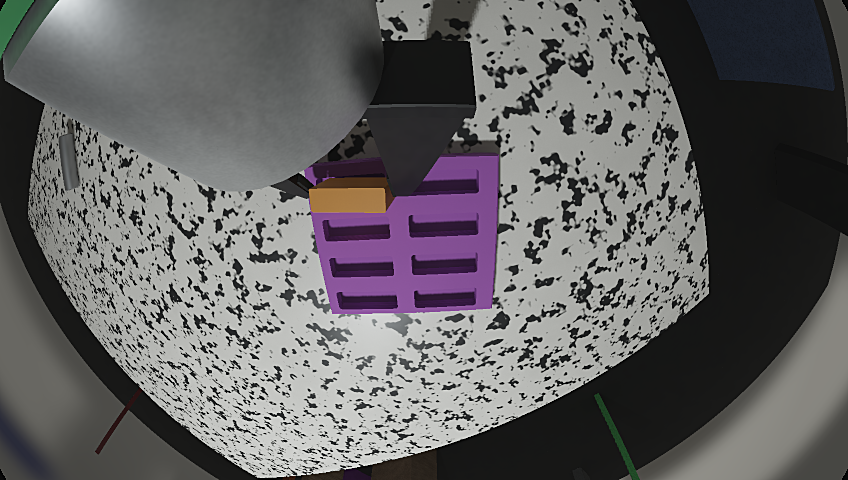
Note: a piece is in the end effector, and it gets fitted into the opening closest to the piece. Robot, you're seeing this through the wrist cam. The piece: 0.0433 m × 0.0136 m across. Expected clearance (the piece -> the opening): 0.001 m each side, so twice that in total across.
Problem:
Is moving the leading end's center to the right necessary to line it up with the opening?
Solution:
no
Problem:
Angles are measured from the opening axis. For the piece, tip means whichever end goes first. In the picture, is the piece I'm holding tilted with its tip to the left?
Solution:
No
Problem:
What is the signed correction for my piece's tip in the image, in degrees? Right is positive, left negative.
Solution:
-5°
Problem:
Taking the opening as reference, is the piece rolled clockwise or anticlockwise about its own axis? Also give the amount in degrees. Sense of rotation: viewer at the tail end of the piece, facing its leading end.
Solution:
3 degrees clockwise
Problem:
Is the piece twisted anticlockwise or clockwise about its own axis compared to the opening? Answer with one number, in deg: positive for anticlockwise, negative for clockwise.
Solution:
-3
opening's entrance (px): (350, 187)
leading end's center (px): (360, 188)
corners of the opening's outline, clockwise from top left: (315, 178), (384, 172), (386, 197), (318, 202)
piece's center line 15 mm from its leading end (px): (353, 194)
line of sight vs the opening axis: 19 degrees
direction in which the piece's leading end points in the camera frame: [0.08, -0.39, 0.92]
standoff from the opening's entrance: 2.0 mm
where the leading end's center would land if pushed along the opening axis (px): (361, 187)
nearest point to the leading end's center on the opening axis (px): (349, 188)
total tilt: 5 degrees
